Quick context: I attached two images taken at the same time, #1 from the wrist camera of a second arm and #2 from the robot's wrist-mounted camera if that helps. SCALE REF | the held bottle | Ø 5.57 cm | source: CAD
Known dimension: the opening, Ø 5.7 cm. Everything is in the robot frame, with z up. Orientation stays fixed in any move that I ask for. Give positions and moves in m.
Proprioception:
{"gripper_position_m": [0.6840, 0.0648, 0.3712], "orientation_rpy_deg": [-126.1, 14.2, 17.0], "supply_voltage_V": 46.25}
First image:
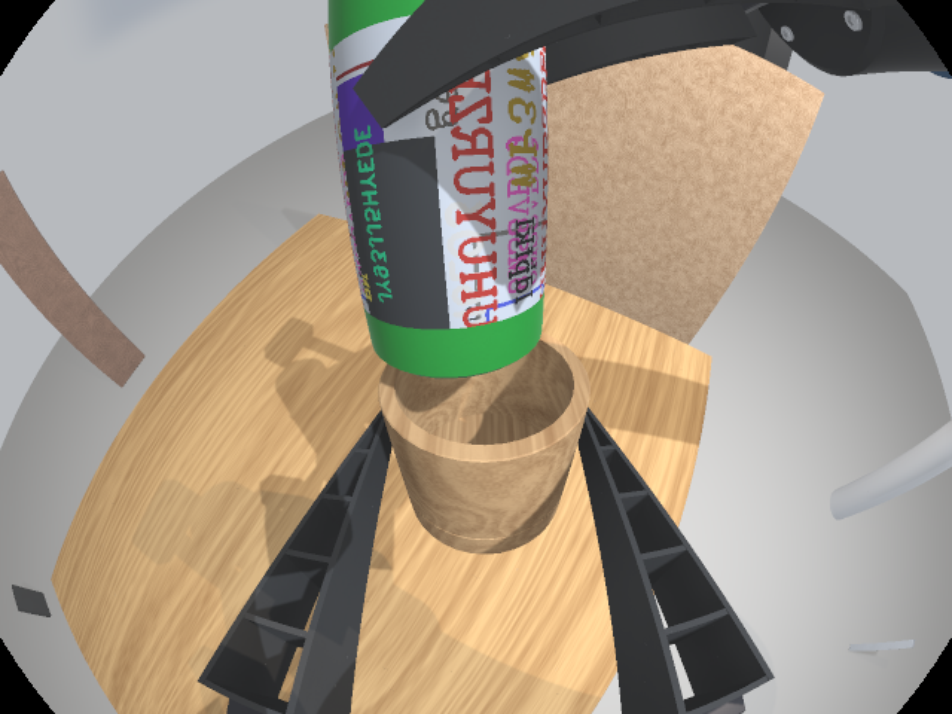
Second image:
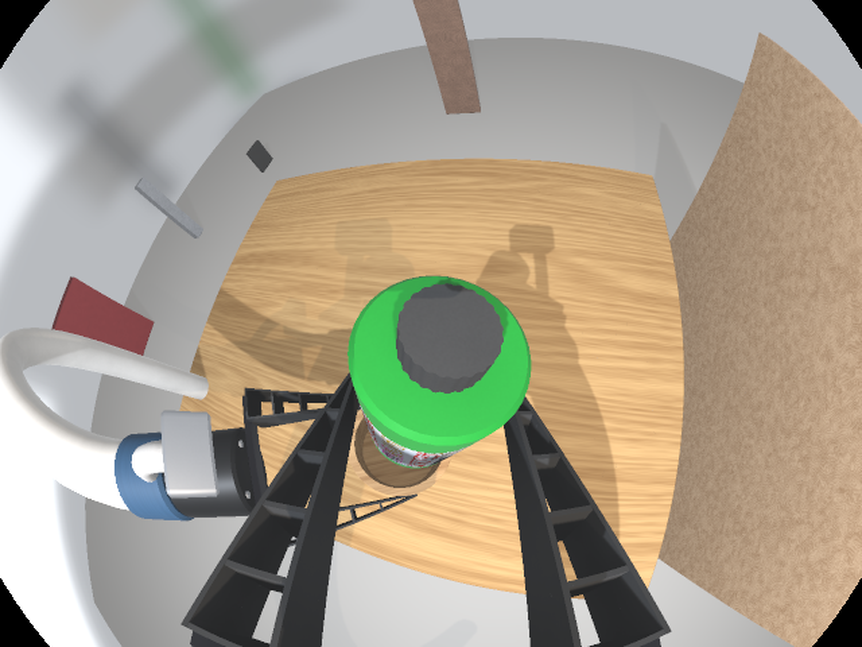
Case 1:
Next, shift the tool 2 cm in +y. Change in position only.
[0.0000, 0.0200, 0.0000]
